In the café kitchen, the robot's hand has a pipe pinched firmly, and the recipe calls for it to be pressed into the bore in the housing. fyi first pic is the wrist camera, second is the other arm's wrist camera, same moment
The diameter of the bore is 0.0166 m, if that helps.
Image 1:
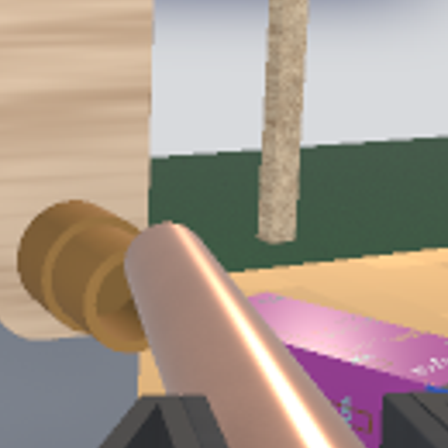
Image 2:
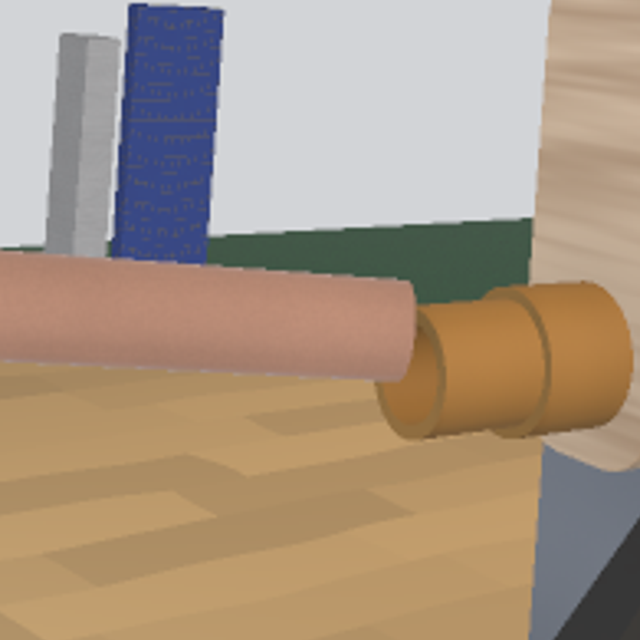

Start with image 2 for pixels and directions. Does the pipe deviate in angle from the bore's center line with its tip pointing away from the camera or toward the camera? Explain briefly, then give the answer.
If it were straight, the pipe would be seen about 58° from end-on
It's seen about 75° from end-on
Its back end leans 75 - 58 = 17° away from the camera, so its tip points toward the camera
Answer: Toward
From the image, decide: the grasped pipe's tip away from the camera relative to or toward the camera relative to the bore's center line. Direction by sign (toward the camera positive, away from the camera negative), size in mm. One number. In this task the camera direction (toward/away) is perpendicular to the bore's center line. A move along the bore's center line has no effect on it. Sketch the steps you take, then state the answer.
Image 2: tip at [401, 330], bore at [408, 373]
Image 1: tip at [166, 264], bore at [135, 300]
Let g be the gap along the axis, d the offset away from image 2's camera, and s the offset downward in image 2
s ≈ -6.7 mm
In image 2 it looks 0.6 mm out along the axis: 0.84 g + 0.54 d + 0.01 s = 0.6
In image 1 it looks 0.9 mm out along the axis: 0.47 g - 0.56 d + 0.69 s = 0.9
Solving: g = 4.6 mm, d = -6.0 mm
Answer: 6.0
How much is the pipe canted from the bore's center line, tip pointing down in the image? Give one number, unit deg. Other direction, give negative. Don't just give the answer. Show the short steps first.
Tip at [401, 330]
50 mm back along its center line: [68, 309]
If it were straight, that would be at [92, 357]
The difference has a component of 52.9 px up in the image
At about 7.15 px/mm, that's 52.9 / 7.15 = 7.4 mm
Its back end leans asin(7.4 / 50) = 9° that way, so its tip points down in the image
Answer: 9
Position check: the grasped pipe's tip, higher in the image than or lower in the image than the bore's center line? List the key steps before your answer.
Tip at [401, 330], bore at [408, 373]
Gap along the axis ≈ 4.6 mm
Pushed straight in, it lands at [426, 328]
Its miss has a component of 42.7 px up in the image
Scale that way ≈ 6.35 px/mm
Offset = 42.7 / 6.35 = 6.7 mm
Answer: Higher
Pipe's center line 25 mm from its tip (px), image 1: [180, 290]
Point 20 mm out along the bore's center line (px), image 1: [179, 330]
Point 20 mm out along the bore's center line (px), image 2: [298, 385]
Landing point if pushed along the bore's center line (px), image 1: [156, 258]
